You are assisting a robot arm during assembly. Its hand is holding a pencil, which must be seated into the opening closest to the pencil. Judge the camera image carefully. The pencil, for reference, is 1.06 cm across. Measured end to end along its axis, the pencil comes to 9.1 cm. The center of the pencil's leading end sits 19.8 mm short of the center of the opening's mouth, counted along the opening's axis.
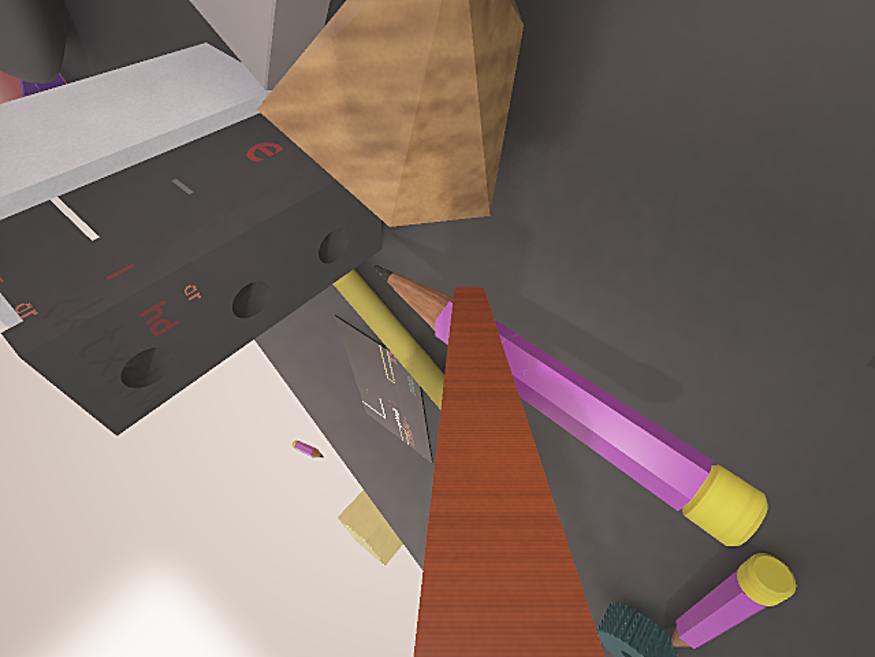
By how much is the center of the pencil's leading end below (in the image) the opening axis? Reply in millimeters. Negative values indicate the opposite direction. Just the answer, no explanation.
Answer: -2.1

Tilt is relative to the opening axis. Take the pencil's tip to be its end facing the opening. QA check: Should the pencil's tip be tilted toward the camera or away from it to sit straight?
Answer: The tip should be tilted 6.3° toward the camera.

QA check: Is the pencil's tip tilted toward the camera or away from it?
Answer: The tip is tilted 6.3° away from the camera.

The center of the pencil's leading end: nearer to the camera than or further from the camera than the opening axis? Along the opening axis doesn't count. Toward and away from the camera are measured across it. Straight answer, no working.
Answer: Nearer

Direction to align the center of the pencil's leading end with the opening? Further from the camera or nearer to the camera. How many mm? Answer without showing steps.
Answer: 8.2 mm further

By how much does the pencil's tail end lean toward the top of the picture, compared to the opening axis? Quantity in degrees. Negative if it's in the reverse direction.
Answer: 0.5

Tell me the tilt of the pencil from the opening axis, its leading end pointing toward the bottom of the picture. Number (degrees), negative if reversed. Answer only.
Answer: 0.5

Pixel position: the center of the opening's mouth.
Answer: (333, 246)

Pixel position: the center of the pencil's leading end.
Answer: (375, 266)

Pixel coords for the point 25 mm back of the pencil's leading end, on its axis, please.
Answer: (448, 316)

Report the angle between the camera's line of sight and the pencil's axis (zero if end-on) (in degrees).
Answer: 52.8

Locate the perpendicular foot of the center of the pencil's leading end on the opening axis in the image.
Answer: (383, 282)

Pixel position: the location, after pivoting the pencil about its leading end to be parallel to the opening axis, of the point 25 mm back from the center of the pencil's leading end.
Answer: (451, 320)

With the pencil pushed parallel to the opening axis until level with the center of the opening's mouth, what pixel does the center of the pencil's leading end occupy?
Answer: (322, 229)
